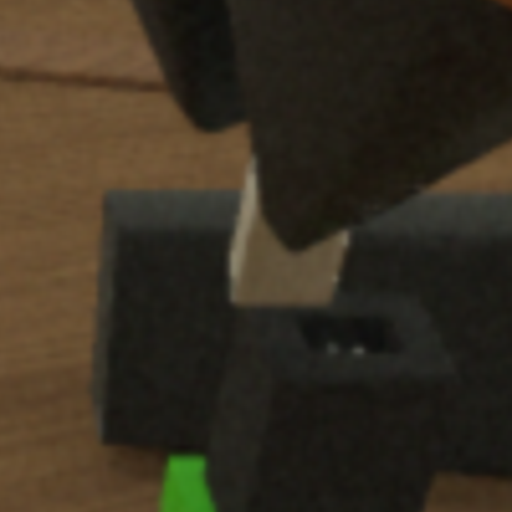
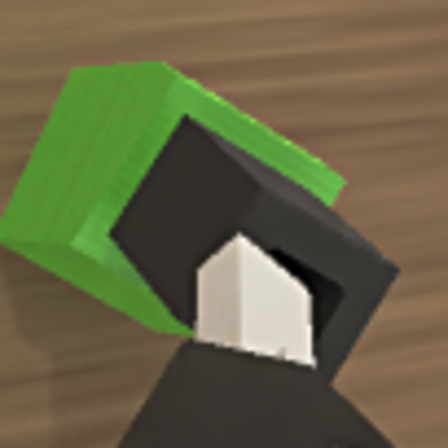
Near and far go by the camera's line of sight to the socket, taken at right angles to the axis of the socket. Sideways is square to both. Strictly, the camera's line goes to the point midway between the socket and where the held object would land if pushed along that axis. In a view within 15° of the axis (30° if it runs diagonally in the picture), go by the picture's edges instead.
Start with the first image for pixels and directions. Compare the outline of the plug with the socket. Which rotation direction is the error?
Clockwise

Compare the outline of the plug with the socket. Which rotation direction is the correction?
Counterclockwise

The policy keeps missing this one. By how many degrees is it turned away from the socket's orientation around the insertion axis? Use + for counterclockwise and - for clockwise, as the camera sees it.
-6.6°

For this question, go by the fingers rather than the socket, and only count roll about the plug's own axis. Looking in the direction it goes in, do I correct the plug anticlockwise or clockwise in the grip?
anticlockwise

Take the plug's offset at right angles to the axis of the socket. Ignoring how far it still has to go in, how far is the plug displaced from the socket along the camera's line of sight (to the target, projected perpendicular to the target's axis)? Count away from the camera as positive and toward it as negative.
-2 mm

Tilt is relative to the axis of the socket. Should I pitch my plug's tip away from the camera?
No.

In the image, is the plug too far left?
Yes
